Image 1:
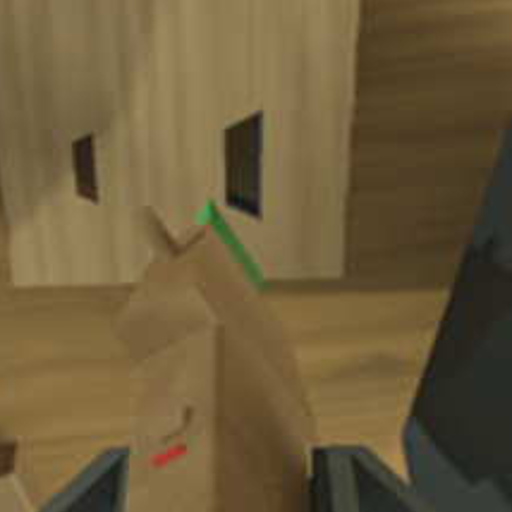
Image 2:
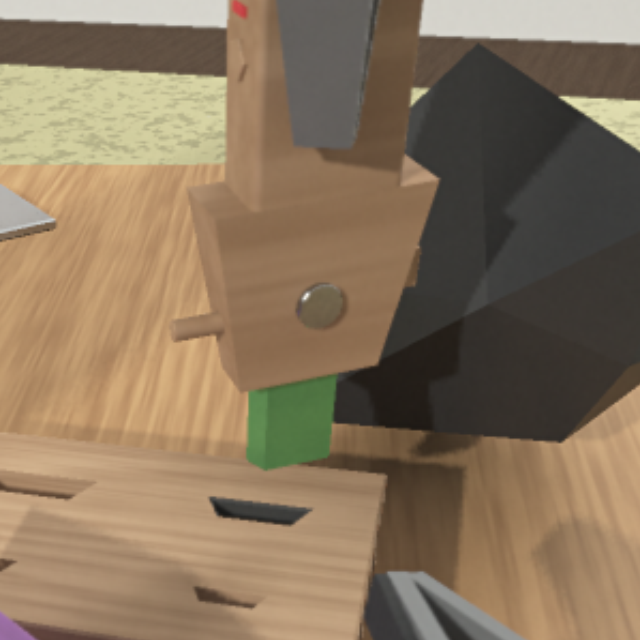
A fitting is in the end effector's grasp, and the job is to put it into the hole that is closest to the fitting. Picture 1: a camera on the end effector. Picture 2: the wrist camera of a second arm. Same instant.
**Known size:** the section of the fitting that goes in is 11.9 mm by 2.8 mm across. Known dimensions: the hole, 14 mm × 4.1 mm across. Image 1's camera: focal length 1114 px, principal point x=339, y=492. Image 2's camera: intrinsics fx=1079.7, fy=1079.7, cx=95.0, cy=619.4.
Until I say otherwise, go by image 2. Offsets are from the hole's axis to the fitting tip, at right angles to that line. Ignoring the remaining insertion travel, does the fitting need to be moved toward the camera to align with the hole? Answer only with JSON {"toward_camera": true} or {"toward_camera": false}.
{"toward_camera": false}
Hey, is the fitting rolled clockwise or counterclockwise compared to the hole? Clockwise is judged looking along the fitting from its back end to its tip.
counterclockwise
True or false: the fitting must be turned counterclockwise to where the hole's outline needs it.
False
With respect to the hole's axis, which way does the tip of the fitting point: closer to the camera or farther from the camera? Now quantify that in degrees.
farther, 4°
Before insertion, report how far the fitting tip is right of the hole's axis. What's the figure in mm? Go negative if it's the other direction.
4.3
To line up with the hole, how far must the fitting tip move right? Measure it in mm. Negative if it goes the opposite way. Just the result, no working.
-4.3
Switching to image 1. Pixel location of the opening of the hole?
x=243, y=167
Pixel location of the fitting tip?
x=226, y=239
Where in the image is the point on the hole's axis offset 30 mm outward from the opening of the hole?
x=264, y=276
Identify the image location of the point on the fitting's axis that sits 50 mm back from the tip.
x=225, y=490
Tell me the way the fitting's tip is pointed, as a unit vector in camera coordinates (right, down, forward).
[-0.08, -0.63, 0.77]
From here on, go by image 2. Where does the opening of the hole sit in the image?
x=257, y=511
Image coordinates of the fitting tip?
x=292, y=458
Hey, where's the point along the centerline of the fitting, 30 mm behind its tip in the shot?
x=307, y=239
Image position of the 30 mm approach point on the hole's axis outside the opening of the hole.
x=267, y=310
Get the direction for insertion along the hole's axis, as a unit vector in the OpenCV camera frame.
[0.05, 0.77, 0.63]
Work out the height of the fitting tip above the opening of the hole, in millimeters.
11.1 mm
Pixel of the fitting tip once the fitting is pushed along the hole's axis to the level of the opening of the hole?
x=287, y=527
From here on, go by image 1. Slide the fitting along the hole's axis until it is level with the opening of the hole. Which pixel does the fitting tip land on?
x=220, y=202
